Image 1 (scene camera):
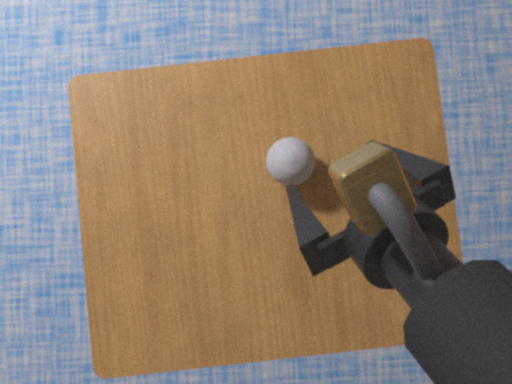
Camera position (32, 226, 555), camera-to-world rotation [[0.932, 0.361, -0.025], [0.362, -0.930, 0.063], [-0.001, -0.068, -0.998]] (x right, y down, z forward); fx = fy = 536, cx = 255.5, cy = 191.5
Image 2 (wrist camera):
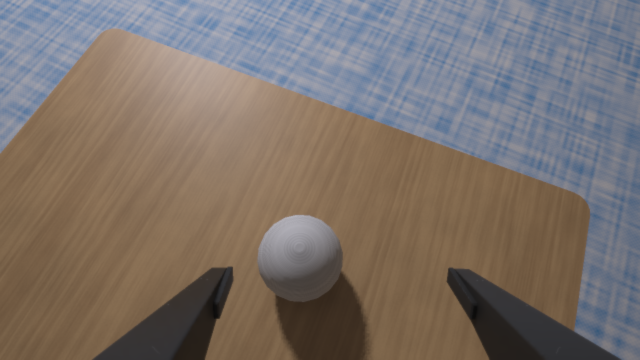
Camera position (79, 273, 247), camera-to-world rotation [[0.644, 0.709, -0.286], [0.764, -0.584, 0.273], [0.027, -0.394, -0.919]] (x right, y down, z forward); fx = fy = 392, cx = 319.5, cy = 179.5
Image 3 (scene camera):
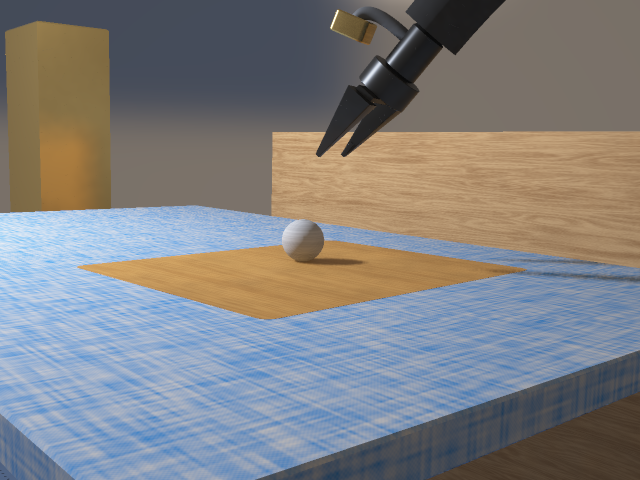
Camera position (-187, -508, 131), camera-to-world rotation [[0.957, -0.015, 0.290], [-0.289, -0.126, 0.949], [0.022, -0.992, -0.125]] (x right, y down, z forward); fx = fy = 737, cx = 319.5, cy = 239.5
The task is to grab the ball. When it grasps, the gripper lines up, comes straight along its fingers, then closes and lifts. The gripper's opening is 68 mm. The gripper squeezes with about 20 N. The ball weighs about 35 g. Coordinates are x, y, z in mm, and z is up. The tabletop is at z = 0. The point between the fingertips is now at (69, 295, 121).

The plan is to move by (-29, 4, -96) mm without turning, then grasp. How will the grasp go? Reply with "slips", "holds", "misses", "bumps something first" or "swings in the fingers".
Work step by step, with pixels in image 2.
Open fingertips: (238, 258) and (358, 259)
Their height above the table: 25 mm
Way in: clear.
The fingers overlap it by 23 mm from their tips.
Width at the pads: 47 mm
Once gripped, the pads press on it head-on.
Weight: about 35 g
Center of mass: (300, 257)
The pads can hold that.
Answer: holds

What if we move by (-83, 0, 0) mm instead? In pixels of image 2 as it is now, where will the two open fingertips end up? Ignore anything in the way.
(105, 102) and (286, 105)

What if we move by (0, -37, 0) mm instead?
(128, 355) and (362, 355)

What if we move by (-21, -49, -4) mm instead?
(64, 326) and (286, 326)

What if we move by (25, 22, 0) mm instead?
(336, 289) and (551, 290)

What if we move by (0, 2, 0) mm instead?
(238, 268) and (451, 270)

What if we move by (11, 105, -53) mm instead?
(437, 173) and (569, 175)

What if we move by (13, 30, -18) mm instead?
(329, 254) and (511, 256)
